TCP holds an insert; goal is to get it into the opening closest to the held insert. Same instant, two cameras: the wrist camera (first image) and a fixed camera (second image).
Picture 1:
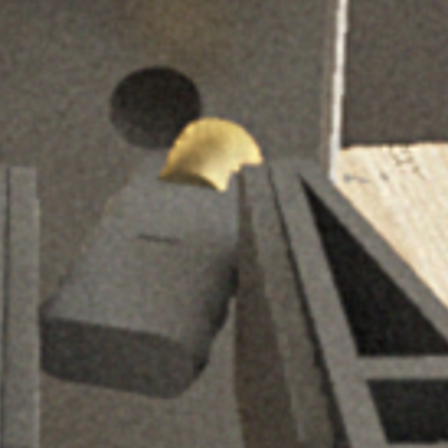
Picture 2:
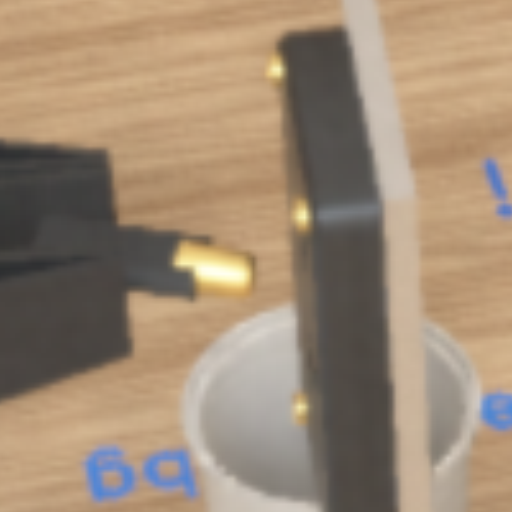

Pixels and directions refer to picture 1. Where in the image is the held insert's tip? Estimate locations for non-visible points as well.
(219, 154)
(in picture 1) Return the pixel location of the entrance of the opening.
(155, 108)
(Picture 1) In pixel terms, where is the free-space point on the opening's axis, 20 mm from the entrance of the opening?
(175, 251)
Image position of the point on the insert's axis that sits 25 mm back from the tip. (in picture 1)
(127, 326)
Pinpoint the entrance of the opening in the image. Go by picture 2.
(303, 248)
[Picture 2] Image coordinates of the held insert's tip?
(252, 276)
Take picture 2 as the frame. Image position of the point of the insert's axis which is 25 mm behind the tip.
(65, 247)
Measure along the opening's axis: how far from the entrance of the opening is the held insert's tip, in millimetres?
7 mm
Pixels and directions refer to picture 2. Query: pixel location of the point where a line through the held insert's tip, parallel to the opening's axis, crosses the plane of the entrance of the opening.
(307, 270)
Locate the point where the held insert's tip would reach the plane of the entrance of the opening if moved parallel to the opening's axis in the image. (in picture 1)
(210, 108)
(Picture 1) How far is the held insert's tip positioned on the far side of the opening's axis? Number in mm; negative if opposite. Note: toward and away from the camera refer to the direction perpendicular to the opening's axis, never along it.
1
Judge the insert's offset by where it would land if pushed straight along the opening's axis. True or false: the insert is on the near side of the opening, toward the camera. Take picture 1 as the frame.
False
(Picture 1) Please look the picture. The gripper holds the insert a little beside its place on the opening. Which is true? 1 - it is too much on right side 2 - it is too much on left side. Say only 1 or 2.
1
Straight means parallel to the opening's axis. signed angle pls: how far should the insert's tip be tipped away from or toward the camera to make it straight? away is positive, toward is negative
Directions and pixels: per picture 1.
-7°
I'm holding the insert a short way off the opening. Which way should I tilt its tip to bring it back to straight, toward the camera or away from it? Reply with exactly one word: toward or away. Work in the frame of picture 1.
toward
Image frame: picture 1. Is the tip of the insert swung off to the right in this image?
Yes.
